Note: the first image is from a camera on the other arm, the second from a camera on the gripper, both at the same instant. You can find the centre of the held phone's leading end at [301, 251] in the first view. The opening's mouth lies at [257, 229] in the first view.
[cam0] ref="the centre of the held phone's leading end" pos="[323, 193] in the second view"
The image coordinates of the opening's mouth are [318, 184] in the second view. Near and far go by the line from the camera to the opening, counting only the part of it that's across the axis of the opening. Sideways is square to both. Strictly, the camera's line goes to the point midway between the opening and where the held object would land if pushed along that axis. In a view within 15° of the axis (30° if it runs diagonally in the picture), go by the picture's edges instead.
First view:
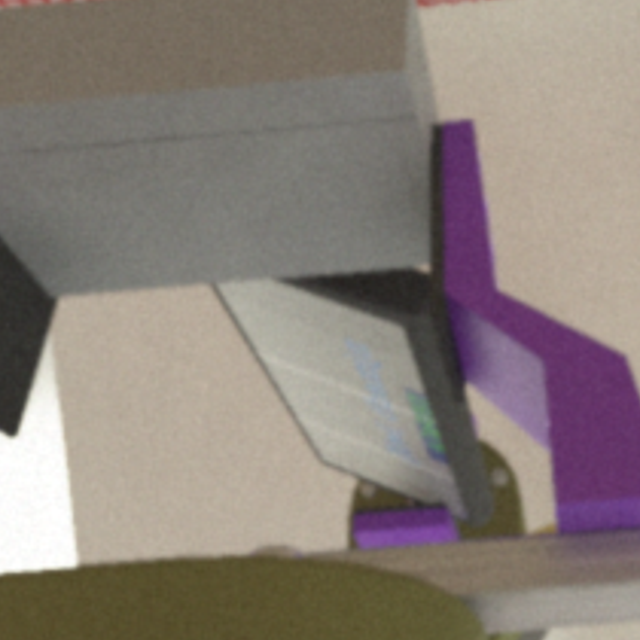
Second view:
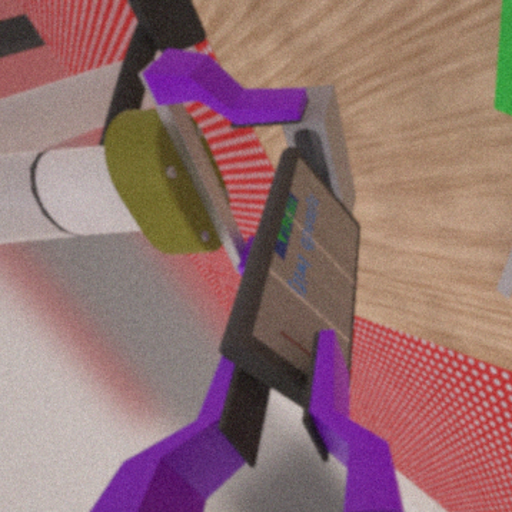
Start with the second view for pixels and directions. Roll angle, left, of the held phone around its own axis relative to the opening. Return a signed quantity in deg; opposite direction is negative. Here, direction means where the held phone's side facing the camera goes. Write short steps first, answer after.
Across its tip, its midline runs from [286, 149] to [355, 230]
Matched to the opening, that would run from [310, 141] to [335, 236]
So it's rolled about 26° left
Answer: 26

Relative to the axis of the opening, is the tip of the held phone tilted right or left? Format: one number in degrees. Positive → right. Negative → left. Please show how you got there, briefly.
Tip at [323, 193]
50 mm back along its center line: [311, 264]
If it were straight, that would be at [306, 264]
The difference has a component of 4.8 px right
At about 2.73 px/mm, that's 4.8 / 2.73 = 1.8 mm
Its tail end leans asin(1.8 / 50) = 2° that way, so its tip points left
Answer: -2

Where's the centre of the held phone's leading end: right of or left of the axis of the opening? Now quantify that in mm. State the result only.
3.0 mm right

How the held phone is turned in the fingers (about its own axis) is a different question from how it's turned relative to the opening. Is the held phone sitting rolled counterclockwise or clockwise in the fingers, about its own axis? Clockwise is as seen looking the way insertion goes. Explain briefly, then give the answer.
Across its tip, its midline runs from [286, 149] to [355, 230]
Square in the fingers, that would run from [310, 141] to [335, 236]
So it's rolled about 26° counterclockwise
Answer: Counterclockwise

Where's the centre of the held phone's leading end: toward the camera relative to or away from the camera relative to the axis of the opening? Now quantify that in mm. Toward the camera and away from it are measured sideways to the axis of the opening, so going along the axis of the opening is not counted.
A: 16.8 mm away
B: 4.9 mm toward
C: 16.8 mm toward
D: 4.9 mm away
B
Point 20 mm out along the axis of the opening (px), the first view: [290, 299]
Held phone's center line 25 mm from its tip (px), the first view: [334, 323]
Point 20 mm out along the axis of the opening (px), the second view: [312, 208]
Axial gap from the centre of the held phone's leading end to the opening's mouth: 13.2 mm
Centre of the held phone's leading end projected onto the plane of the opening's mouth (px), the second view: [327, 178]
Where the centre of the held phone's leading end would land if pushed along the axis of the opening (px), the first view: [280, 203]
